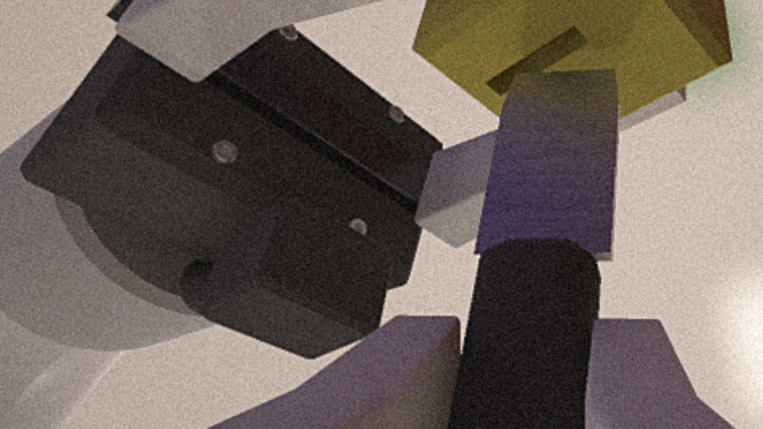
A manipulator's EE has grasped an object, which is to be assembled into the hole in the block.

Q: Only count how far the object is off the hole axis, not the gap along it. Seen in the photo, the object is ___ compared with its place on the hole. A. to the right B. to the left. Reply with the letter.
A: A

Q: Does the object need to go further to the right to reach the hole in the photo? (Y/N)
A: N

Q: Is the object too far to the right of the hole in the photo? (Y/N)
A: Y

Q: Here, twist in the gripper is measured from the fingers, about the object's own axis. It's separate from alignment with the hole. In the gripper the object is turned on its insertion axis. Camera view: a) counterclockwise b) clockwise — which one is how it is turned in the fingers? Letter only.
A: a

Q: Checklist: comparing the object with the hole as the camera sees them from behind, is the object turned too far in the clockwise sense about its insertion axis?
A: Yes

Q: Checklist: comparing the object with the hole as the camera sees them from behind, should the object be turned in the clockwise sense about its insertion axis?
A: No

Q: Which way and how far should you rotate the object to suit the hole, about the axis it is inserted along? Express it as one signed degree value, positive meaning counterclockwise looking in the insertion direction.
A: +31°
